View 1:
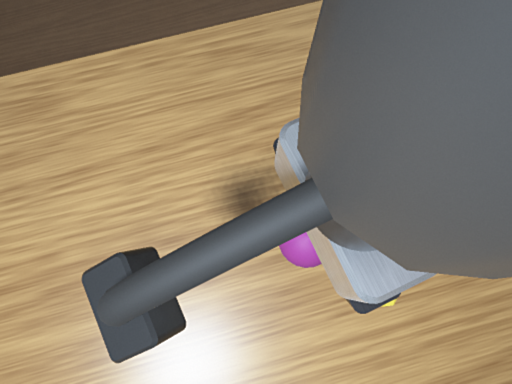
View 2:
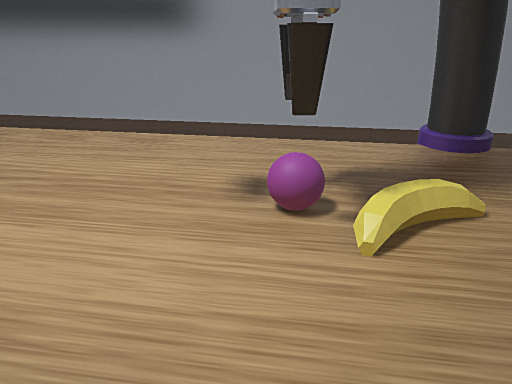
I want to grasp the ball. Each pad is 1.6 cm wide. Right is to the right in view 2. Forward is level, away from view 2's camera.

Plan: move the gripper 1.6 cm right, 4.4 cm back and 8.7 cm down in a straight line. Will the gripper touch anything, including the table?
Yes.
